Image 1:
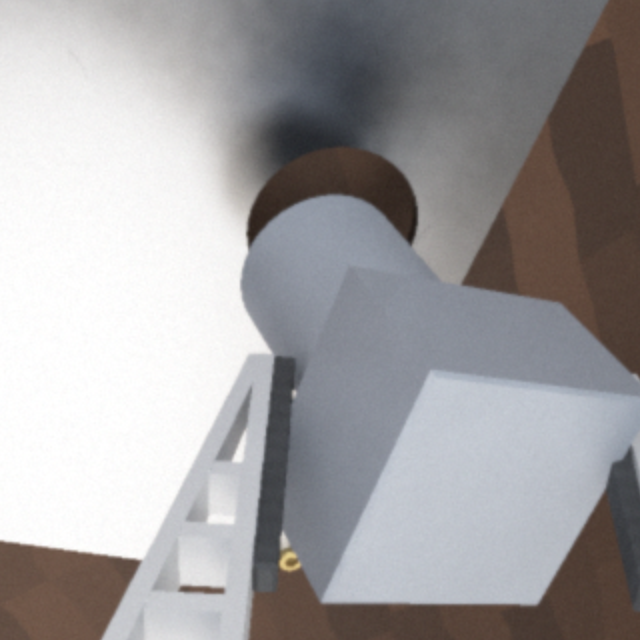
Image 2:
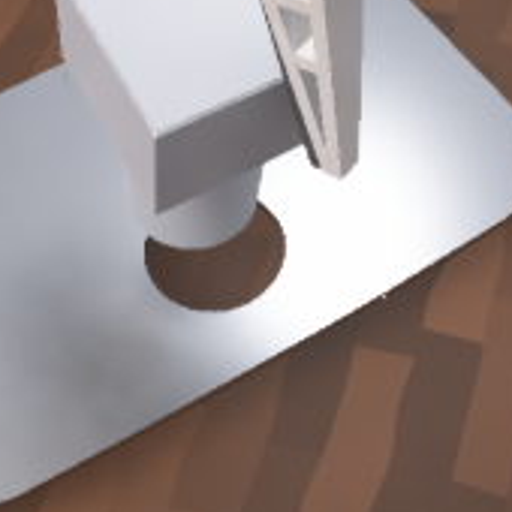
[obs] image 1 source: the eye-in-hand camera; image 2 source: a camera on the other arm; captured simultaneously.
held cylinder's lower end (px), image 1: (320, 271)
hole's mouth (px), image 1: (333, 228)
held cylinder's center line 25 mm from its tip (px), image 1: (394, 372)
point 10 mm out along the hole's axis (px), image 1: (348, 263)
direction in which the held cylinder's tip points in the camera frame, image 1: [-0.38, -0.58, 0.72]
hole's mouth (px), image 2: (215, 248)
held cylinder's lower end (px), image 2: (191, 187)
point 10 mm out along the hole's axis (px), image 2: (210, 218)
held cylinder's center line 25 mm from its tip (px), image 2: (196, 108)
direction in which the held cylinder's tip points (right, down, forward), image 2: [-0.12, 0.52, 0.84]
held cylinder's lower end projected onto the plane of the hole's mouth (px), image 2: (199, 229)
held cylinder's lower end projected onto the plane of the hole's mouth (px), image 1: (301, 223)
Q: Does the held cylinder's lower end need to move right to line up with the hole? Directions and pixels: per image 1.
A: yes
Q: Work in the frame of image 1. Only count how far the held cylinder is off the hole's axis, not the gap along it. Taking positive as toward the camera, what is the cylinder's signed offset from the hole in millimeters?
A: +2.9 mm
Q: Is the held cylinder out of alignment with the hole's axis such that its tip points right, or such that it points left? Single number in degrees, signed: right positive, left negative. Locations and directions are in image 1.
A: -9
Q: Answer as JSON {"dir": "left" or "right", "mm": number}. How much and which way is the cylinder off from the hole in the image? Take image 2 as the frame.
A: {"dir": "left", "mm": 2.3}
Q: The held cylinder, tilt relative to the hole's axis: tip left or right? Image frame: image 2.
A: left
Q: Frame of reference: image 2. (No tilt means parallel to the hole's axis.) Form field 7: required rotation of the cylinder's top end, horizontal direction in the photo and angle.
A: Left, 7°
